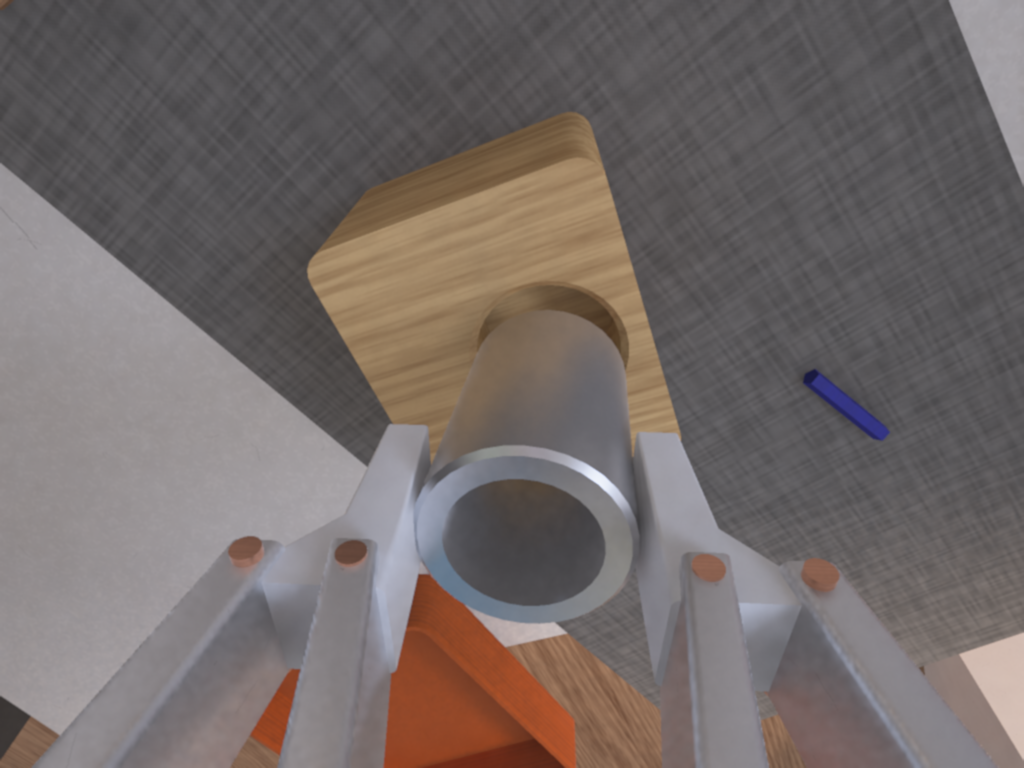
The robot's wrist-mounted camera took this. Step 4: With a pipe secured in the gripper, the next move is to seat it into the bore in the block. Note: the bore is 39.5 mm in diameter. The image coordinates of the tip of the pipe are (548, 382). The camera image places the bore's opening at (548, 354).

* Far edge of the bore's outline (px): (549, 413)
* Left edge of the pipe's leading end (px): (472, 380)
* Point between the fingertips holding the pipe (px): (530, 469)
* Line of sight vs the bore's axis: 31 deg
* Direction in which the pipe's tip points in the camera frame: [0.13, -0.46, 0.88]
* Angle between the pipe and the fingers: 6 deg
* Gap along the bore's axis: 14.5 mm
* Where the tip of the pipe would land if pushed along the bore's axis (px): (547, 353)
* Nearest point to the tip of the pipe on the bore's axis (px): (548, 384)

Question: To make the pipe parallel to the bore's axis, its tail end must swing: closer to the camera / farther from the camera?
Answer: Farther

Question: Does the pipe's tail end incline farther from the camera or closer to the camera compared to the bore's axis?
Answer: Closer

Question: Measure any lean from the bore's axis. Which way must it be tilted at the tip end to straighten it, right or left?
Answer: left
